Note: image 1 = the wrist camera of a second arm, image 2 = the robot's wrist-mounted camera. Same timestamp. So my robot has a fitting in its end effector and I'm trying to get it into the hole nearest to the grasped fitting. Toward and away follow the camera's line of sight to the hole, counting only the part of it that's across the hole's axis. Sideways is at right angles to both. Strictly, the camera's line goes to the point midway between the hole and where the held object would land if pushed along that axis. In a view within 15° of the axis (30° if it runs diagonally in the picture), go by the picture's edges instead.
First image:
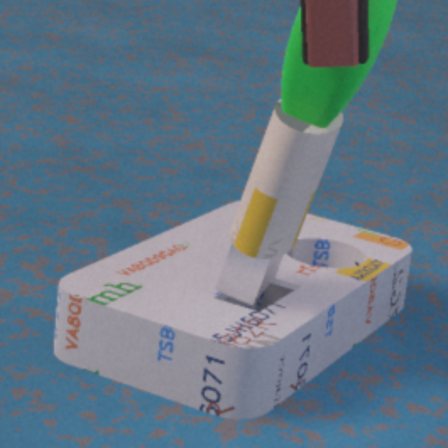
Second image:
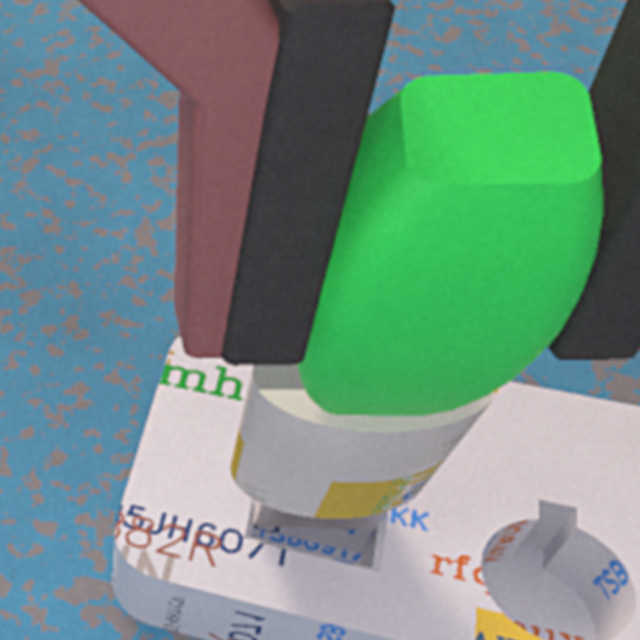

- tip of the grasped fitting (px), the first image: (245, 284)
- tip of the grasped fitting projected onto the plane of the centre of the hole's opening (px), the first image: (244, 290)

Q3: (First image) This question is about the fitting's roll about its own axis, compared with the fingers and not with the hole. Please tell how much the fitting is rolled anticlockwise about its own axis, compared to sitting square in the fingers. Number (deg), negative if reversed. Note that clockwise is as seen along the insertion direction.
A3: -5.2

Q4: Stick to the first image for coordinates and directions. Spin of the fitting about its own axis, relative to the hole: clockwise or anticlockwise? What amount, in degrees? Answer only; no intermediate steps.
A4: anticlockwise, 12.7 degrees

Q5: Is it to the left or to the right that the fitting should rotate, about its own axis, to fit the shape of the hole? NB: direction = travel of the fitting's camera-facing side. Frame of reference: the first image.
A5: left
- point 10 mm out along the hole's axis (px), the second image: (330, 485)

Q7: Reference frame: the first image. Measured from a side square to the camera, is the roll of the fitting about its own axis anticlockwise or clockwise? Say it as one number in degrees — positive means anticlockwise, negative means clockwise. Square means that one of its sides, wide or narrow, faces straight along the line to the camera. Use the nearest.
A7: -8.8

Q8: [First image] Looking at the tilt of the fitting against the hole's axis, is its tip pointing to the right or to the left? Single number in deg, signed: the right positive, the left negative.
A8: -12.5

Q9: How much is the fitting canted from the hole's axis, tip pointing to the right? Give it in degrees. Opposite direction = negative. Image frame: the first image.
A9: -12.5
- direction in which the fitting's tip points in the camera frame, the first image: [-0.35, 0.88, 0.32]

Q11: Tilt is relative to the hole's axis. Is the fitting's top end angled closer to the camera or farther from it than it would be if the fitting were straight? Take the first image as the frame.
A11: It's angled closer to the camera.

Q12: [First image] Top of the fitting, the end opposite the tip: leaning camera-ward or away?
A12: Camera-ward
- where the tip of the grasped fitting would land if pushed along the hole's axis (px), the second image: (309, 506)
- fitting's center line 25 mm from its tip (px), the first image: (283, 183)

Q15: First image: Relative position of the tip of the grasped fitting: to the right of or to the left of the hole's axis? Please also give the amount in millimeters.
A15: left, 3.0 mm

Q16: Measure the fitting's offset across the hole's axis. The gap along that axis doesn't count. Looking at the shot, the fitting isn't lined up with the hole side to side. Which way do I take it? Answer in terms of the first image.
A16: Right
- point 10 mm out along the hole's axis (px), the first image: (263, 248)
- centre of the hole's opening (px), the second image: (316, 523)
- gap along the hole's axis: 1.5 mm
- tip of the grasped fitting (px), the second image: (311, 501)
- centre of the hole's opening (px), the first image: (258, 291)
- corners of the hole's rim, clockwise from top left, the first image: (219, 297), (259, 275), (295, 286), (257, 309)

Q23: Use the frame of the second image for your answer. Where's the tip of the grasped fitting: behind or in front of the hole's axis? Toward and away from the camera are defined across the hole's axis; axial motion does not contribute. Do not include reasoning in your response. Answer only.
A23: behind

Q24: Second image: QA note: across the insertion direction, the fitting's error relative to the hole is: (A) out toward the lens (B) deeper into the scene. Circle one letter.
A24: B
